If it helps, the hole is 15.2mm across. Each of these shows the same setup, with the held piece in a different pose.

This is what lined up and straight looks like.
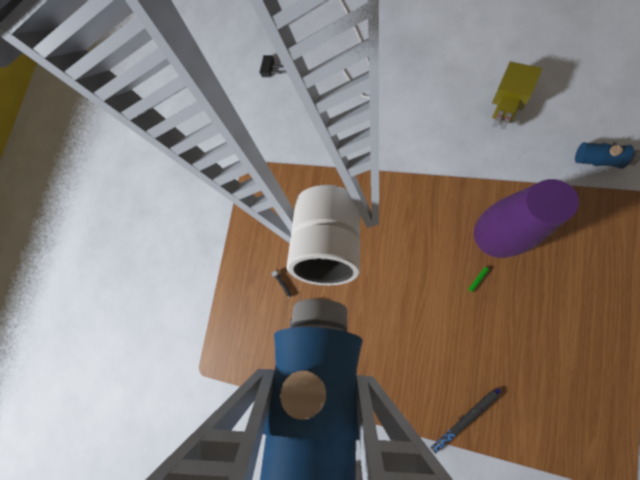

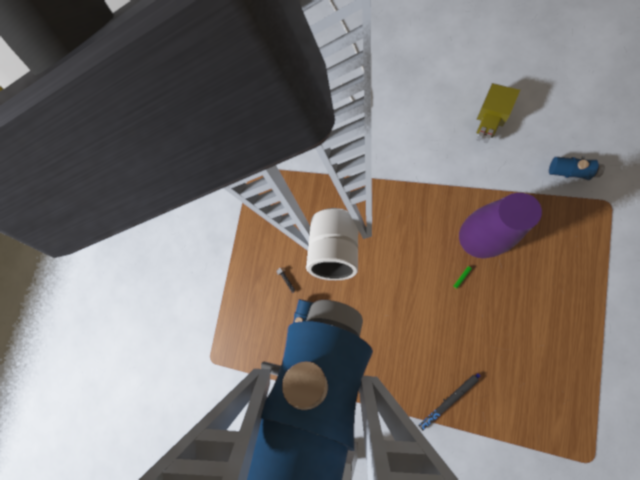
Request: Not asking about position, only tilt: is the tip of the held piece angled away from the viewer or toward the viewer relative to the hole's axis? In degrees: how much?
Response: away, 7°
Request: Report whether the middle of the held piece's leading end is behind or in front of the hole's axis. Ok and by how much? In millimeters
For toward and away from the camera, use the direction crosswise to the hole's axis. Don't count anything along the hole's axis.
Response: in front, 31 mm
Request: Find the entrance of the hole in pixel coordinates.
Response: [332, 270]

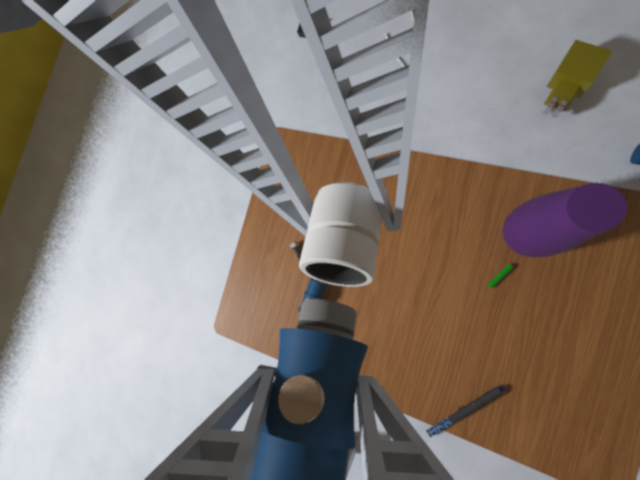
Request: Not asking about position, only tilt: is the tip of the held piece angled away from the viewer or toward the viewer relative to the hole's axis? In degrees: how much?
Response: 0°
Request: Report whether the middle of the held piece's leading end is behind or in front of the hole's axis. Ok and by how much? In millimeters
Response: 0 mm
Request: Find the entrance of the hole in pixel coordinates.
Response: [335, 274]

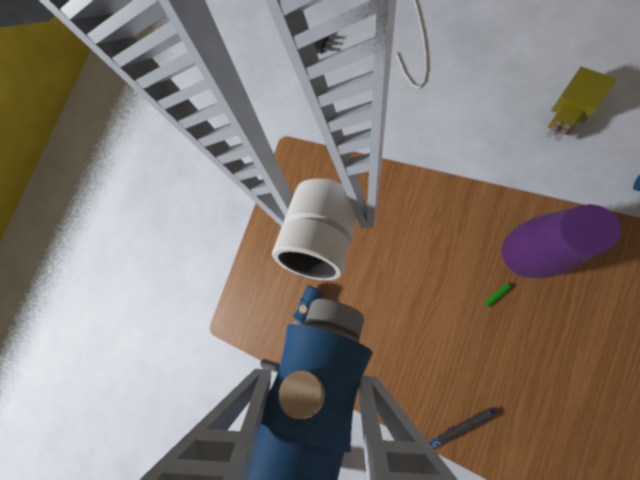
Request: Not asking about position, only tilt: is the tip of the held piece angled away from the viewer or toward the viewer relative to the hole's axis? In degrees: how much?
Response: 0°
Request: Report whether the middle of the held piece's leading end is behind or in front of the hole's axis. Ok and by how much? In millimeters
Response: in front, 2 mm
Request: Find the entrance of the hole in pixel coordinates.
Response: [306, 265]

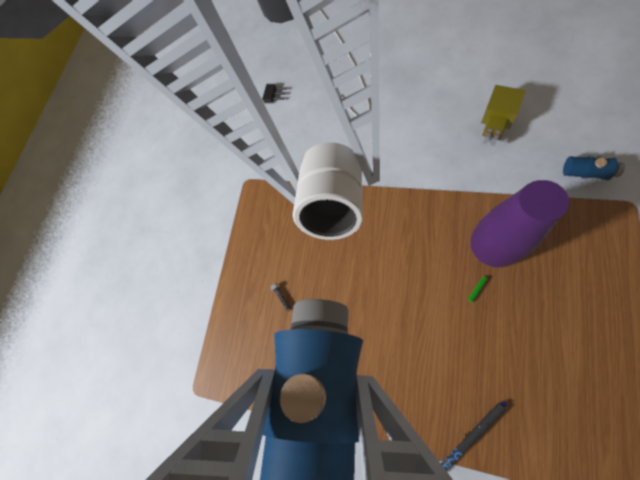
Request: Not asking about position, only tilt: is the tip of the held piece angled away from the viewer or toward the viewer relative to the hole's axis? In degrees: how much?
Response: toward, 10°
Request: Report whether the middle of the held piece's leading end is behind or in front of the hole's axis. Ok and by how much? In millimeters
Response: behind, 6 mm
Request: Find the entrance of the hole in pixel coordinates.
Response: [327, 219]

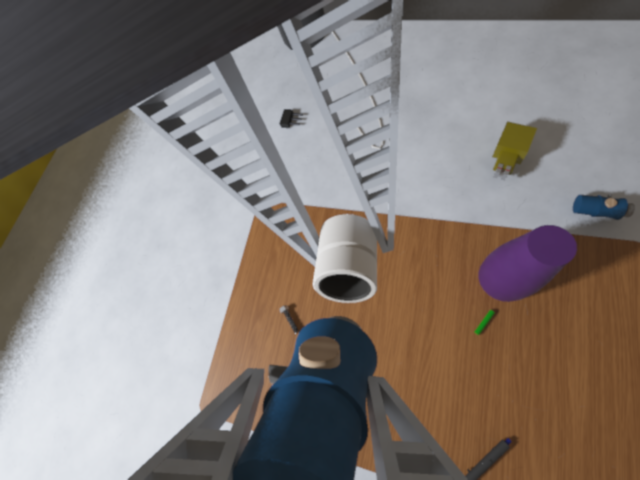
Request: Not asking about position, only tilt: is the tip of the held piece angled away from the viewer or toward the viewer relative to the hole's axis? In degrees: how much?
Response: away, 33°
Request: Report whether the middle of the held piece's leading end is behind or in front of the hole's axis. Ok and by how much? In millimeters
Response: 0 mm
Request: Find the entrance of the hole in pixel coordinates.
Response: [344, 288]

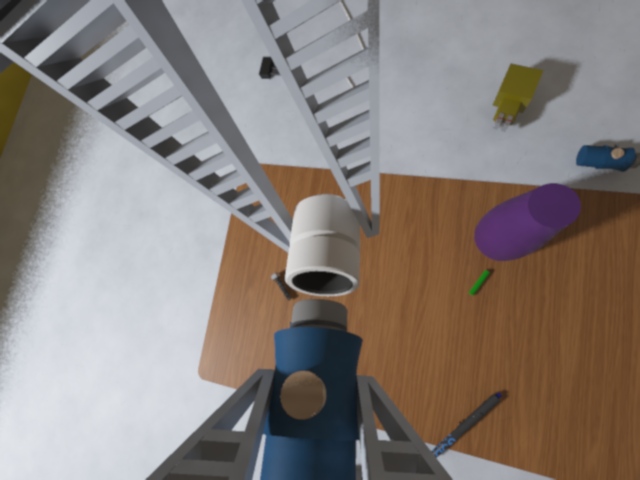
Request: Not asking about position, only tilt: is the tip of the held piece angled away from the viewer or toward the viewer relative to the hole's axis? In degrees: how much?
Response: 0°
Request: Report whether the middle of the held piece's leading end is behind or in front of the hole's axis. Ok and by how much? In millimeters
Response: 0 mm
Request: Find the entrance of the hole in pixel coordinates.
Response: [322, 283]

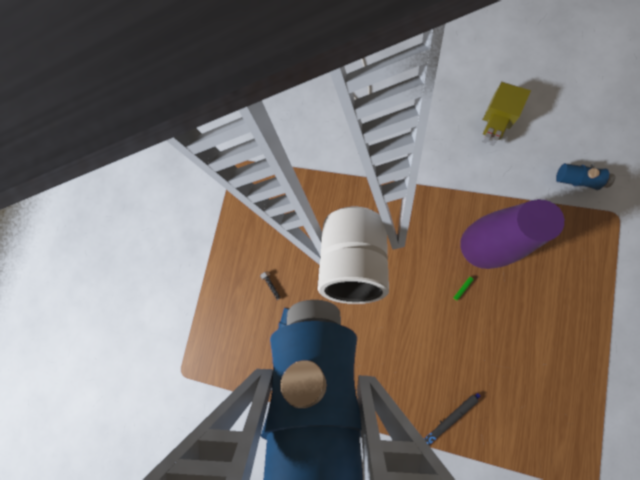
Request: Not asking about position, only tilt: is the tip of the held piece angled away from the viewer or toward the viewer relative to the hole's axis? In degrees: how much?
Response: away, 11°
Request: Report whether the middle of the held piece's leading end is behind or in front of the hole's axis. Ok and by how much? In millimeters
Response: in front, 2 mm
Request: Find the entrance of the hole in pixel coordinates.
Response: [353, 292]
